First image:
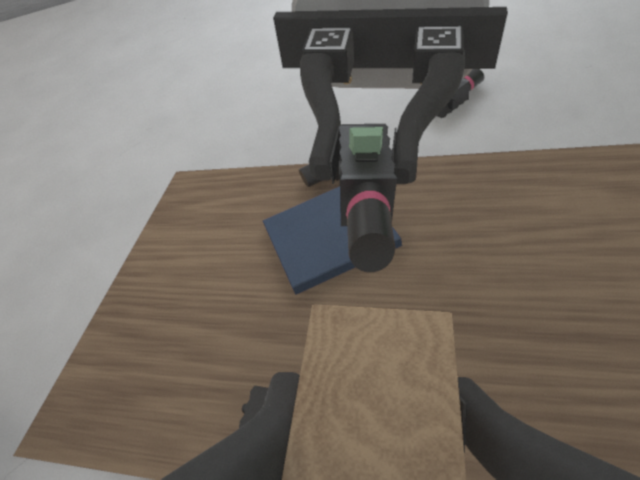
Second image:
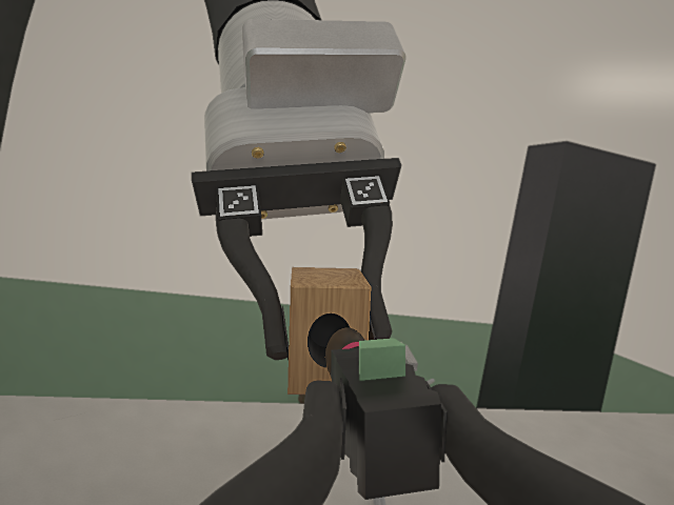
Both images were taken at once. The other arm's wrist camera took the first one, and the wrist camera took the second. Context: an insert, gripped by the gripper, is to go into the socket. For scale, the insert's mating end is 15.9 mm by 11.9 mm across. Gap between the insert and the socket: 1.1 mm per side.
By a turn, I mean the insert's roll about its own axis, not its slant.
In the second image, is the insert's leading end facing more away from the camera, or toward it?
away
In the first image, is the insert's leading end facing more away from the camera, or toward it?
toward
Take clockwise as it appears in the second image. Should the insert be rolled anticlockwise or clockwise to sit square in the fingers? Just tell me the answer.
clockwise
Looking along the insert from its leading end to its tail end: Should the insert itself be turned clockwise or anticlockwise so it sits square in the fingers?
anticlockwise
